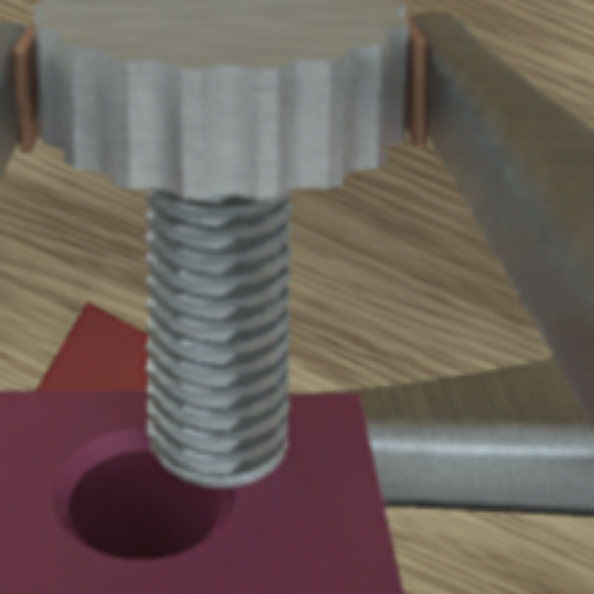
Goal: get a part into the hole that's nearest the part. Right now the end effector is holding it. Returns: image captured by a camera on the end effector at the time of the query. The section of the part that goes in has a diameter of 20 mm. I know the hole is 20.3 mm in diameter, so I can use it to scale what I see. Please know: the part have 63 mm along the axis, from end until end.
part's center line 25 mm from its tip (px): x=218, y=276
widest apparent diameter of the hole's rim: 152 px
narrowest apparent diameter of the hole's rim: 110 px
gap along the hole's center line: 0.5 mm
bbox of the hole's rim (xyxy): [67, 437, 219, 547]
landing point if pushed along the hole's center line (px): x=218, y=442
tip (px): x=218, y=439

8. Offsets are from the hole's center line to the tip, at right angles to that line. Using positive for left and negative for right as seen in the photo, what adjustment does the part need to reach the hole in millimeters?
+10.3 mm

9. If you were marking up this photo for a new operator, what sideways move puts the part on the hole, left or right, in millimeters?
Left, 10.3 mm
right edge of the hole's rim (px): x=220, y=486

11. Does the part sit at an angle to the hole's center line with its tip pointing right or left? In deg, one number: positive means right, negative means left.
-1.3
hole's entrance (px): x=144, y=488

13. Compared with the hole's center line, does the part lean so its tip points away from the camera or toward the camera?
away

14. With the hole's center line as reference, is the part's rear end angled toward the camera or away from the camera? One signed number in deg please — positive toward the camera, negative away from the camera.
1.6

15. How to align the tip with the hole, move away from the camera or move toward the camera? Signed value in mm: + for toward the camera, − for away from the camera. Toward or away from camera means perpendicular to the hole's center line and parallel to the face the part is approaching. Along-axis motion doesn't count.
8.6
